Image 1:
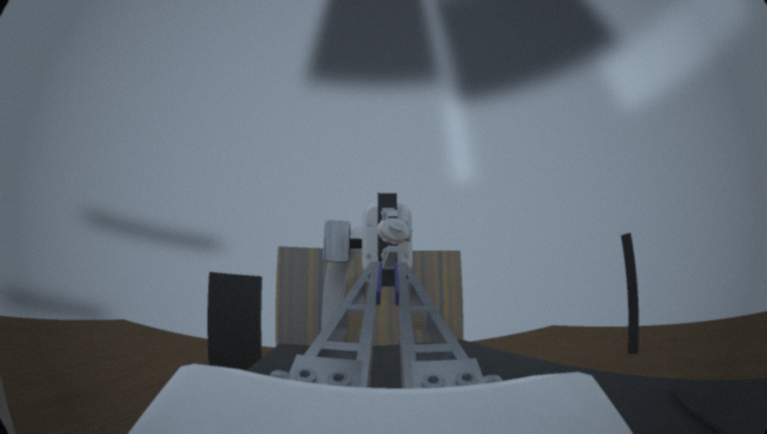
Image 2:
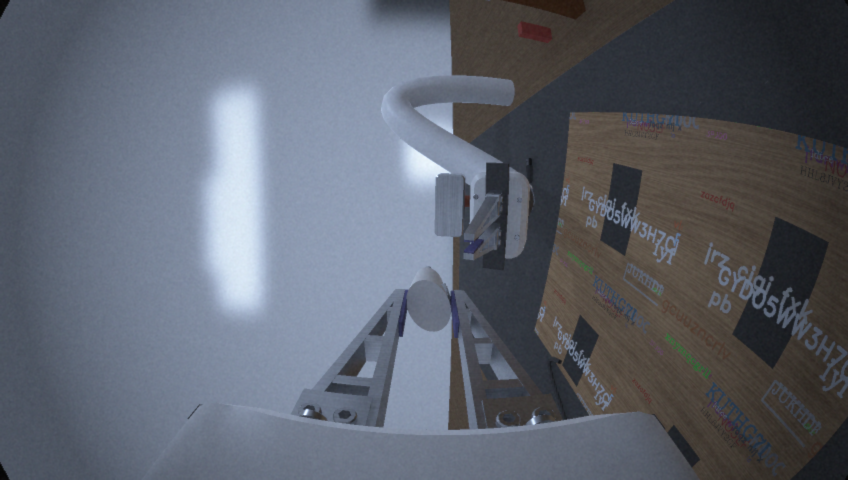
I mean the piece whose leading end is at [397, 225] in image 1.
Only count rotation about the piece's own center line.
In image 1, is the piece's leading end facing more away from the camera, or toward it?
toward
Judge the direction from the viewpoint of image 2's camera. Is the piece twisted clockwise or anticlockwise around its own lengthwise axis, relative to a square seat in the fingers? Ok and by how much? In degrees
19.5° anticlockwise
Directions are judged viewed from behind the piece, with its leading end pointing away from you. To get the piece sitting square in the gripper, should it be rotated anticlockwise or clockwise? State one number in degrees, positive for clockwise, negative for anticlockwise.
19.5
